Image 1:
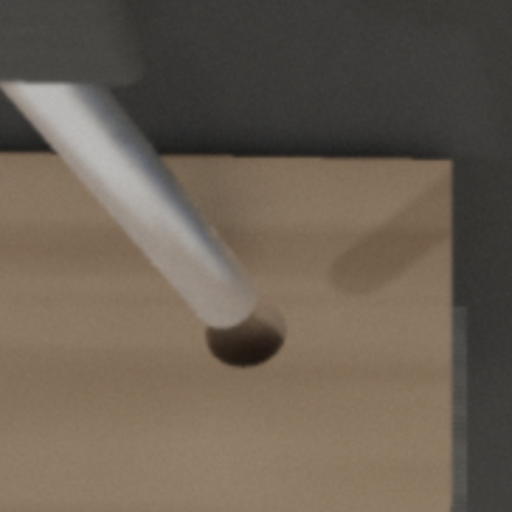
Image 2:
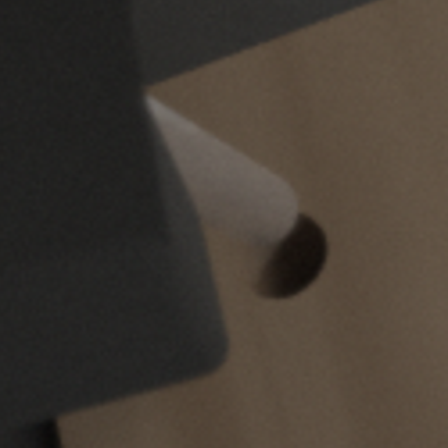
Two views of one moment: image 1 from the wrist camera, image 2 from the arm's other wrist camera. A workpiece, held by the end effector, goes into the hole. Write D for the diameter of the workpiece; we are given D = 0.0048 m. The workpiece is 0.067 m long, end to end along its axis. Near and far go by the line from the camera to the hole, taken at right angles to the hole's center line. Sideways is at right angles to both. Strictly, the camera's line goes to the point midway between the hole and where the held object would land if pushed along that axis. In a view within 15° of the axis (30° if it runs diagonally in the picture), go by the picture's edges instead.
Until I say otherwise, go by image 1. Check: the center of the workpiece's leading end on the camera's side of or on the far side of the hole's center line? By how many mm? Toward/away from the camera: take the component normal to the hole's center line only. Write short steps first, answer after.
Image 1: tip at (229, 301), hole at (246, 331)
Image 2: tip at (261, 210), hole at (282, 255)
Let g be the gap along the axis, d the offset away from image 1's camera, and s the offset to the right in image 1
s ≈ -1.0 mm
In image 1 it looks 2.5 mm out along the axis: 0.5 g + 0.87 d + 0.01 s = 2.5
In image 2 it looks -1.3 mm across the axis (down is positive): 0.94 d - 0.33 s = -1.3
Solving: g = 8.0 mm, d = -1.7 mm
Answer: 1.7 mm to the camera's side

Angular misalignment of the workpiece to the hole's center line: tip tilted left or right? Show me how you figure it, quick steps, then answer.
Tip at (229, 301)
20 mm back along its center line: (124, 172)
If it were straight, that would be at (208, 146)
The difference has a component of 87.0 px left
At about 15.64 px/mm, that's 87.0 / 15.64 = 5.6 mm
Its back end leans asin(5.6 / 20) = 16° that way, so its tip points right
Answer: right

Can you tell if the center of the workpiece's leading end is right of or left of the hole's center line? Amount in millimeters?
1.0 mm left

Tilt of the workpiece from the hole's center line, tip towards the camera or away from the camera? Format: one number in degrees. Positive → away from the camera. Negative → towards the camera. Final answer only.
2
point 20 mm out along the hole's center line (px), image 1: (229, 191)
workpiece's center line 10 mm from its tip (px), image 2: (217, 186)
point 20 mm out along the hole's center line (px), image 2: (145, 141)
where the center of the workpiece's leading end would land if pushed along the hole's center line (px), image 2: (310, 252)
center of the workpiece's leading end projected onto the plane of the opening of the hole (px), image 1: (236, 353)
